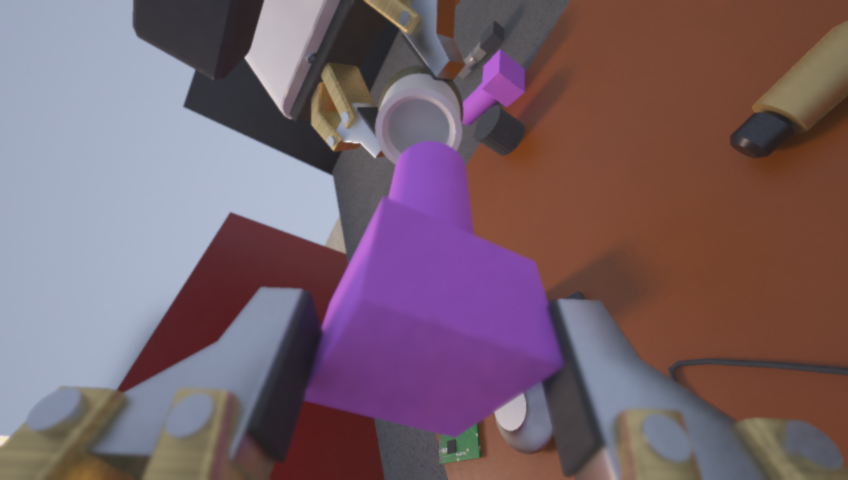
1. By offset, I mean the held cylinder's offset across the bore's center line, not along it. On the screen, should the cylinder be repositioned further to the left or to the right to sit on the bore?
It should be repositioned further to the left.

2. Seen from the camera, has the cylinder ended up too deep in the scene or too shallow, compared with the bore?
Too deep

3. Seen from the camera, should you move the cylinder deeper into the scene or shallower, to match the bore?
Shallower

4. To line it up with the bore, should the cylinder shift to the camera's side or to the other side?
the camera's side
